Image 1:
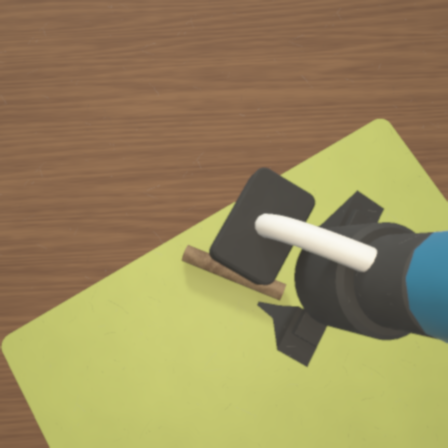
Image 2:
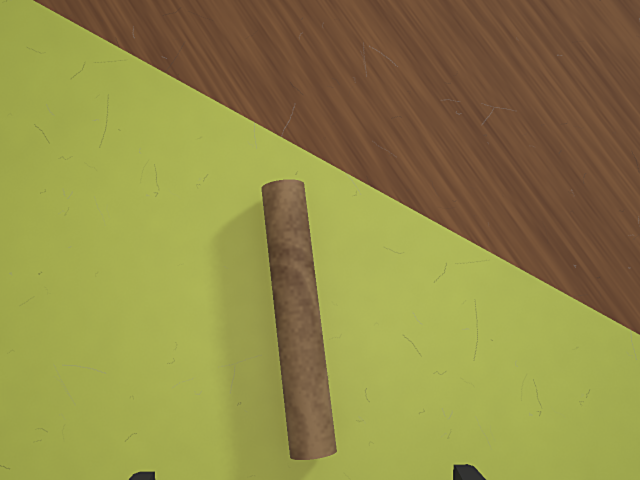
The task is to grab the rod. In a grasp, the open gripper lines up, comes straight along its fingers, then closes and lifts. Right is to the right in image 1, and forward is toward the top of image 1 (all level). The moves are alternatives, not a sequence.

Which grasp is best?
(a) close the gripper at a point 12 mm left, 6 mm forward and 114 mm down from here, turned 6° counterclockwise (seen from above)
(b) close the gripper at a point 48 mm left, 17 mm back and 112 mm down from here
(a)
